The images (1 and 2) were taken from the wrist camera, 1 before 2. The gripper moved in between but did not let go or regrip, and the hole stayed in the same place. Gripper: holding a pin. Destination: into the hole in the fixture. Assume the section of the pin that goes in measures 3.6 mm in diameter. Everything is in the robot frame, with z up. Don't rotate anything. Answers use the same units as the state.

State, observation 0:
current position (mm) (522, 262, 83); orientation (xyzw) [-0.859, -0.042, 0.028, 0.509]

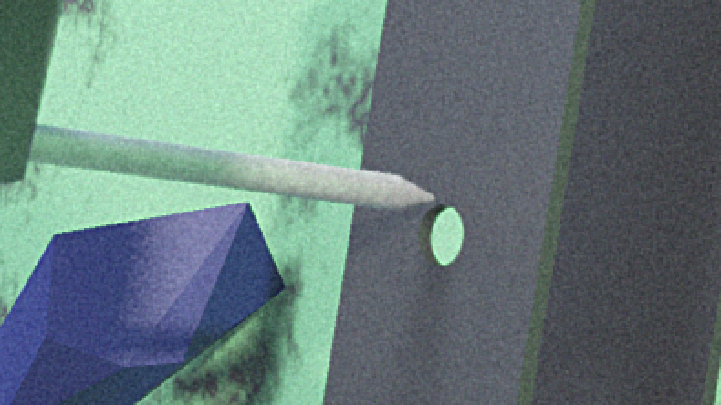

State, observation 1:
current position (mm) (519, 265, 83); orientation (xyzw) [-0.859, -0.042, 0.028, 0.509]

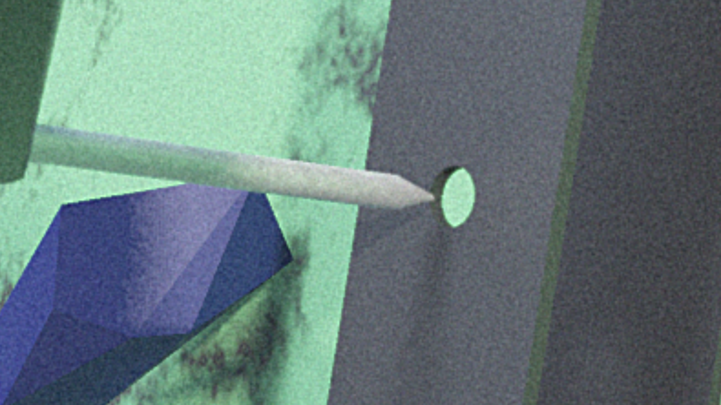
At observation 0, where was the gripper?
(522, 262, 83)

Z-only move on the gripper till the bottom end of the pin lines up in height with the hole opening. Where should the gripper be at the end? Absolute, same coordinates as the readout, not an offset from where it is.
(519, 265, 81)

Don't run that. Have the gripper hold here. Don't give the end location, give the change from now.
(0, 0, 0)
